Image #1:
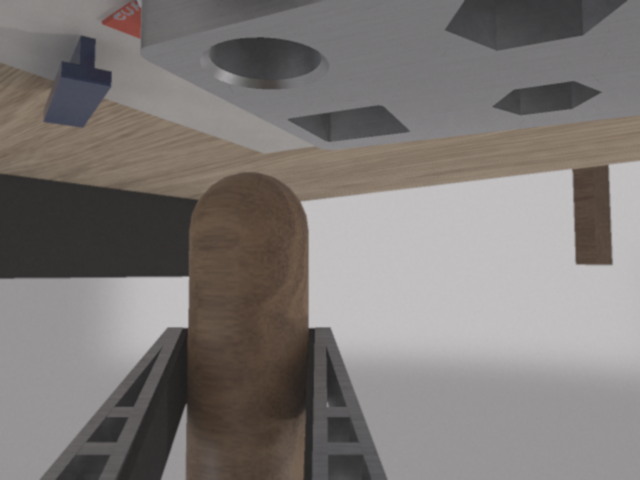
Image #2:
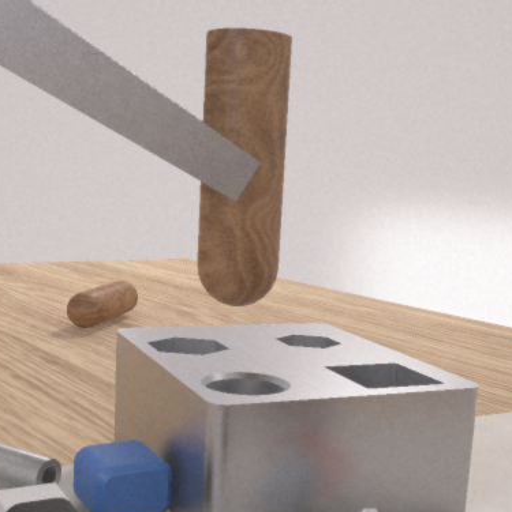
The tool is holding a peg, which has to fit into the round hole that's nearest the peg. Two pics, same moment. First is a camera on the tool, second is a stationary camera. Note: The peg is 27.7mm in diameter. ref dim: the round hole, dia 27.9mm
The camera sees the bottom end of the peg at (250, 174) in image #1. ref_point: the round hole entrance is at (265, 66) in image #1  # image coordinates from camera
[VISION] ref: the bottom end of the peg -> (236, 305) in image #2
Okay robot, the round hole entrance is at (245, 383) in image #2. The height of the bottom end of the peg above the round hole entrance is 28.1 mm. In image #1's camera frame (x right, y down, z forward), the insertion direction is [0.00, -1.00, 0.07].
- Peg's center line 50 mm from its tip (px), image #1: (248, 388)
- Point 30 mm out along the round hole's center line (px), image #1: (264, 185)
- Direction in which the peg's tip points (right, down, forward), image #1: [0.00, -1.00, 0.07]
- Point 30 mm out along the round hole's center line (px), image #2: (250, 299)
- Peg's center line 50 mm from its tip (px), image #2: (243, 157)
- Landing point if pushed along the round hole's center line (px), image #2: (232, 384)
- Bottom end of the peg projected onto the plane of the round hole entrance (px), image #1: (251, 58)
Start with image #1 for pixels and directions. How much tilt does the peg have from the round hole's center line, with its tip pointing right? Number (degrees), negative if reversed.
0
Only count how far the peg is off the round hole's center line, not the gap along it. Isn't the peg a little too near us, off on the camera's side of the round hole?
Yes
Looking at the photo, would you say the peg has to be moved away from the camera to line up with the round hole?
Yes
